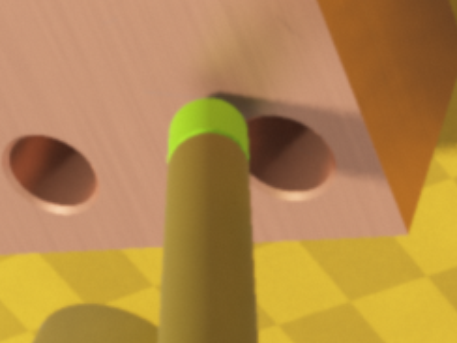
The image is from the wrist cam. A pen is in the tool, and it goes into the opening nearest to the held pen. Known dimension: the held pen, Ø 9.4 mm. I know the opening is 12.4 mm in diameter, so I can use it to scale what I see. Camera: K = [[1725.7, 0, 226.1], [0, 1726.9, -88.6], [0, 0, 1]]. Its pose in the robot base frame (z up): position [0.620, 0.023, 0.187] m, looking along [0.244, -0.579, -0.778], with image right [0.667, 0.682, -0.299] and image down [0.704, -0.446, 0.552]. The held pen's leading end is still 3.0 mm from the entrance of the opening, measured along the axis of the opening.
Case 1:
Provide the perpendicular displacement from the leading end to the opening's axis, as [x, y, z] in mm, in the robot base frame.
[9.3, 2.7, 0.0]
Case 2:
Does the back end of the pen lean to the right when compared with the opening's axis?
Yes
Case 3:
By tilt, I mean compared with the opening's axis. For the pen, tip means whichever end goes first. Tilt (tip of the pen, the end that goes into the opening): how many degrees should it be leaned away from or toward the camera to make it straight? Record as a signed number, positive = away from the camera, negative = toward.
-24°
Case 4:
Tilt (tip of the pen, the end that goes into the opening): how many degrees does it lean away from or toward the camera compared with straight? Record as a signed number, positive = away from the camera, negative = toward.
24°
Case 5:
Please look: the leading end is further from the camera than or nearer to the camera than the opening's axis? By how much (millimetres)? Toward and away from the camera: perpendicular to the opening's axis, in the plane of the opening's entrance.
Nearer, 2.1 mm
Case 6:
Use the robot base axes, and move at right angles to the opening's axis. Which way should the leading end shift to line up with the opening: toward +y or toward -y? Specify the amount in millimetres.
+y, 2.7 mm
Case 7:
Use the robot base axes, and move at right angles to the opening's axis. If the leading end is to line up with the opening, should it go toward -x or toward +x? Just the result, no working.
+x
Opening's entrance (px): (281, 158)
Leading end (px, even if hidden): (208, 131)
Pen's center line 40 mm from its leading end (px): (208, 293)
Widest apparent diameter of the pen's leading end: 61 px
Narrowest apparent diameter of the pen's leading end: 56 px
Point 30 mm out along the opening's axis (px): (206, 341)
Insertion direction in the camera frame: [0.30, -0.55, 0.78]
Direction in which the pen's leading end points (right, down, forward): [-0.01, -0.28, 0.96]
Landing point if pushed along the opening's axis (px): (215, 115)
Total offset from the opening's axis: 9.7 mm
